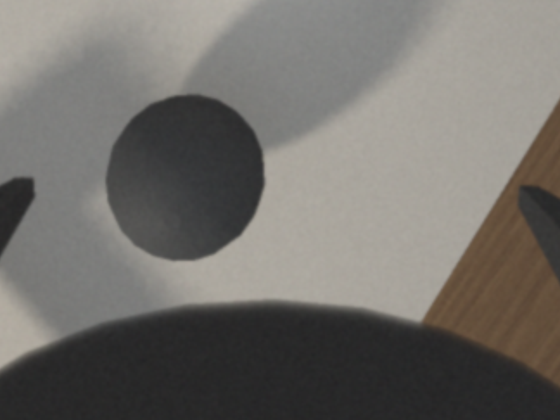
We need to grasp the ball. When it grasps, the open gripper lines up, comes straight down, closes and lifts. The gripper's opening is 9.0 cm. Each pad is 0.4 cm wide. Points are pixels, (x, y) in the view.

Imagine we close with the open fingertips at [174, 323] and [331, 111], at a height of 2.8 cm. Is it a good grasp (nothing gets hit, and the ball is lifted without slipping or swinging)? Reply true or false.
false
